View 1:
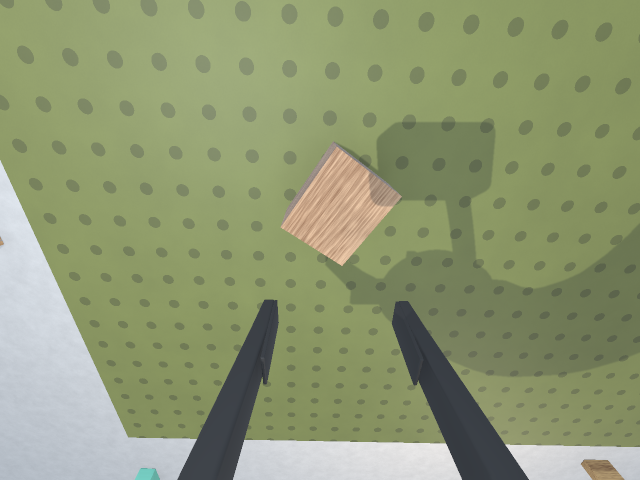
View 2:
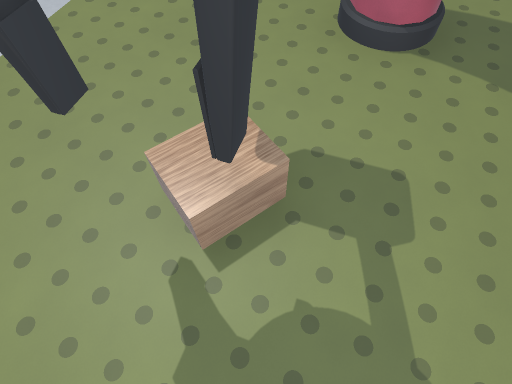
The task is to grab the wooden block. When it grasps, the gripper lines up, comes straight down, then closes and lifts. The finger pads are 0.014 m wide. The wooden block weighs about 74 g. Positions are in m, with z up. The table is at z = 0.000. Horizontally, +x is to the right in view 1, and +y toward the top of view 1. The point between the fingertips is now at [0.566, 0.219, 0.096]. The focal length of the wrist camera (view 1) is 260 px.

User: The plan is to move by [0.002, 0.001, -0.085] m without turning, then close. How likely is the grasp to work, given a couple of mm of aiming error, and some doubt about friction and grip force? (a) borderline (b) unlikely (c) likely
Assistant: b
